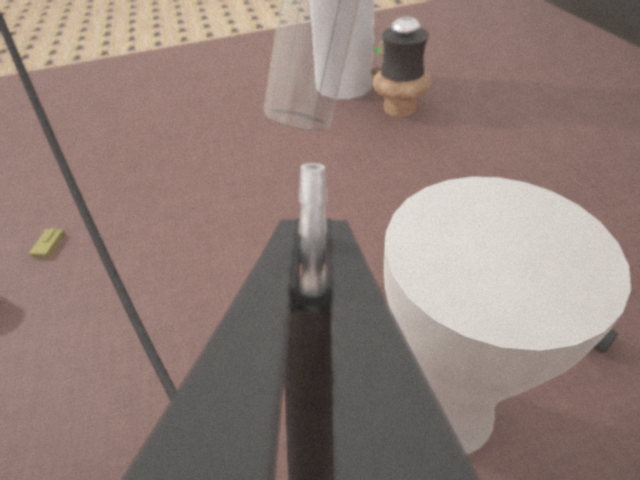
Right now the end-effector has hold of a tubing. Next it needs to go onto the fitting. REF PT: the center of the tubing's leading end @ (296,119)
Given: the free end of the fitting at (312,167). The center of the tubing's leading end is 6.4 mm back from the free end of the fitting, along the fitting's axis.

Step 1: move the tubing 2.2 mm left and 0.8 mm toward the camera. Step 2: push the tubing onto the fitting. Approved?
Not yet. That move goes the wrong way. Tilt the tubing's rear end 12 degrees left and 2 degrees away from the camera, pivoting on its leading end. Shift the tubing 2.2 mm right and 0.8 mm toward the camera. Then guide it straight on.
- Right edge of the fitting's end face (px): (324,167)
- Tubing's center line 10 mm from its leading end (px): (312,41)
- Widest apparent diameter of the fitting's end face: 23 px
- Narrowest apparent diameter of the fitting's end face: 7 px
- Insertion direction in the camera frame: [-0.01, 0.88, 0.47]
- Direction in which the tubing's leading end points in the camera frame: [-0.22, 0.85, 0.49]
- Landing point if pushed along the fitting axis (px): (297,165)
